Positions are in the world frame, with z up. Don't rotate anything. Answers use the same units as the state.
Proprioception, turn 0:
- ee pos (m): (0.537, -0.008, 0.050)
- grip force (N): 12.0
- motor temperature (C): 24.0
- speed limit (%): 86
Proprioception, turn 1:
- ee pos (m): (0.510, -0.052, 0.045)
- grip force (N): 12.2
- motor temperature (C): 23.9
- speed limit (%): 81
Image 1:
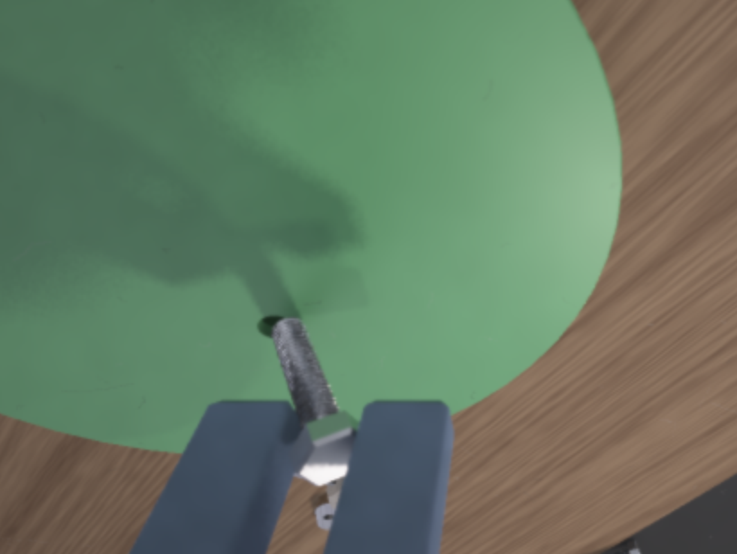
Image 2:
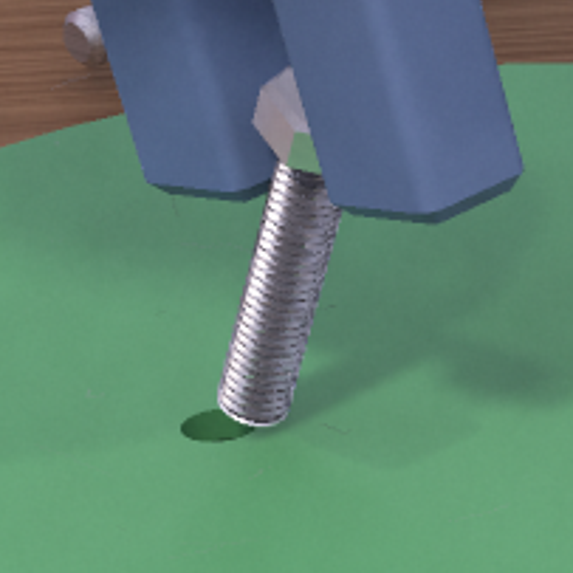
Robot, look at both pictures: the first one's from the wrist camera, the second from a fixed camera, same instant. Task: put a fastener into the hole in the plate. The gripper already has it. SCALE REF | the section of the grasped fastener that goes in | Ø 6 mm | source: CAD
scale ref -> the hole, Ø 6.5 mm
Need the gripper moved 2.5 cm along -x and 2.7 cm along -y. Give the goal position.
(0.485, -0.079, 0.045)
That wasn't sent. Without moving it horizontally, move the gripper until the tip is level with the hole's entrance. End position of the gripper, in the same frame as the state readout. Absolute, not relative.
(0.510, -0.052, 0.043)
